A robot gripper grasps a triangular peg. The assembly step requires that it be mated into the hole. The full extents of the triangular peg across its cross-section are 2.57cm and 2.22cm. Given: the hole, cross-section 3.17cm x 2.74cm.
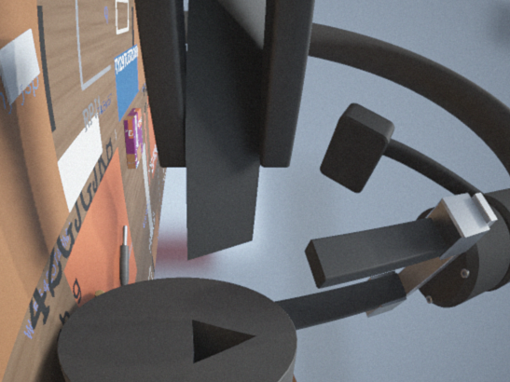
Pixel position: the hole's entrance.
[214, 338]
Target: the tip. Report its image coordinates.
[211, 239]
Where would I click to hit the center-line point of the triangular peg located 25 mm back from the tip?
[213, 175]
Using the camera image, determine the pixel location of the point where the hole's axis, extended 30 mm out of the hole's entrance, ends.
[213, 276]
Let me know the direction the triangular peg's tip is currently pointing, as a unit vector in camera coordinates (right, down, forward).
[-0.04, 0.90, 0.44]
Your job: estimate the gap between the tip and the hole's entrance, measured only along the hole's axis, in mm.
46
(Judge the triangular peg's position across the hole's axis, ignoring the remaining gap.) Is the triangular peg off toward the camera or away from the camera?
toward the camera
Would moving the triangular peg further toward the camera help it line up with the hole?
No
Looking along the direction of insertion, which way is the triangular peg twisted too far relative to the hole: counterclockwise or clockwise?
clockwise
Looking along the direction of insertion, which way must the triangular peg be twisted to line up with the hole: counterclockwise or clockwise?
counterclockwise
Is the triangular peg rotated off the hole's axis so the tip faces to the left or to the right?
Left
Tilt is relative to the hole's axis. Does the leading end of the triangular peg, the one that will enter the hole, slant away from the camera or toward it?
away
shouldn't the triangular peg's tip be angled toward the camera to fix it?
yes
